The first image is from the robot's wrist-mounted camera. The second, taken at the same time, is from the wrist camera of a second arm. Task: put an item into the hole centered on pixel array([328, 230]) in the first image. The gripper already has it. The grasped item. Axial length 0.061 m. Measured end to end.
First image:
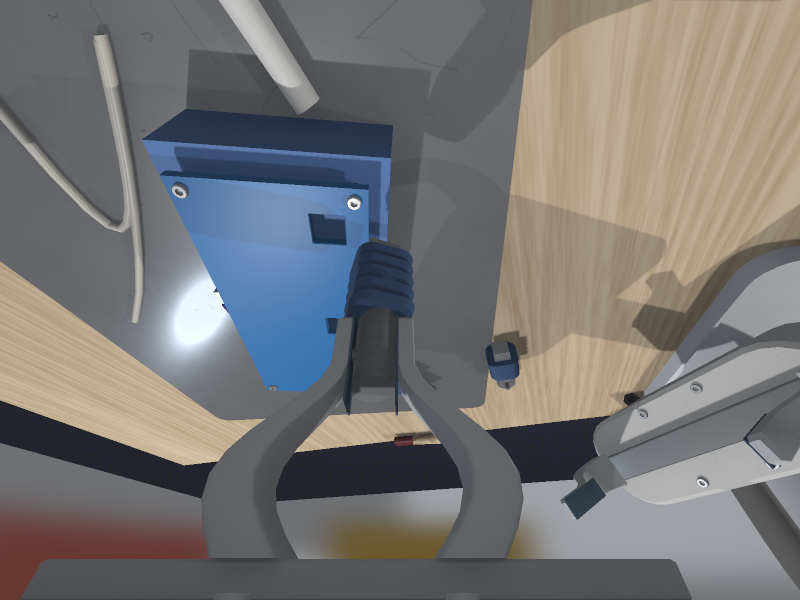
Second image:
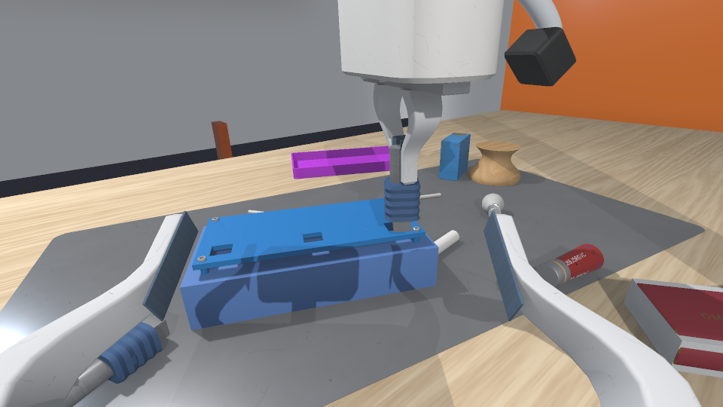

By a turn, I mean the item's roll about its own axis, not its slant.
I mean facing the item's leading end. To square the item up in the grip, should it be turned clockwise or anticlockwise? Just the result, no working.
Clockwise
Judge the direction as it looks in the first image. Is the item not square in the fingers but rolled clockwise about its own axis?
Yes
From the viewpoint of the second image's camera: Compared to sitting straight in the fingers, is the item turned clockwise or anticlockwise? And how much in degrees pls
Clockwise, 19°
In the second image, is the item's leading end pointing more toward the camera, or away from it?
Away
